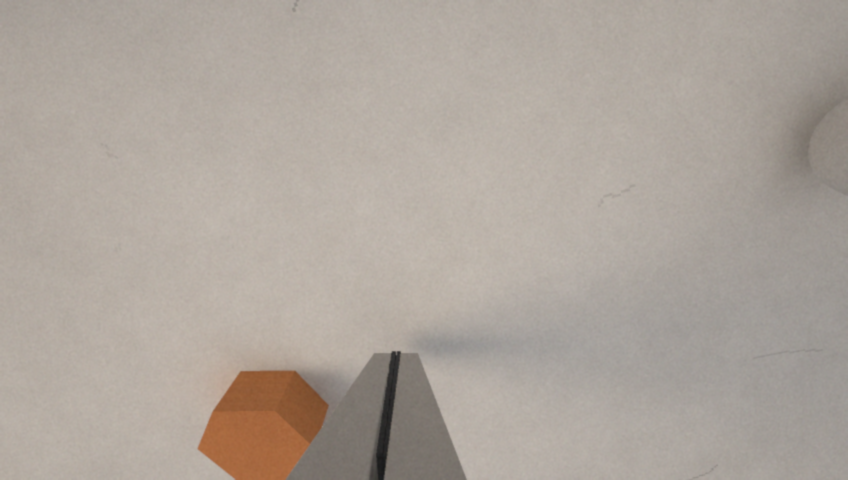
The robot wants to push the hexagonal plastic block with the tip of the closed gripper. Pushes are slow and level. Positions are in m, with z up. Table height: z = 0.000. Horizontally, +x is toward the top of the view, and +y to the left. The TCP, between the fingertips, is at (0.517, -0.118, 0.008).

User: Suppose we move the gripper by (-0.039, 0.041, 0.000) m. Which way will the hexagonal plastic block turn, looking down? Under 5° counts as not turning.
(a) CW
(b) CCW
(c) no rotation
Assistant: a

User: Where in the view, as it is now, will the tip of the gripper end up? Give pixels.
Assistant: (282, 448)

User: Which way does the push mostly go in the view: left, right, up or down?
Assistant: left

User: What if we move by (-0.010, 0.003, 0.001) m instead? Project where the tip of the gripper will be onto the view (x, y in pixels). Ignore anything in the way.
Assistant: (386, 391)
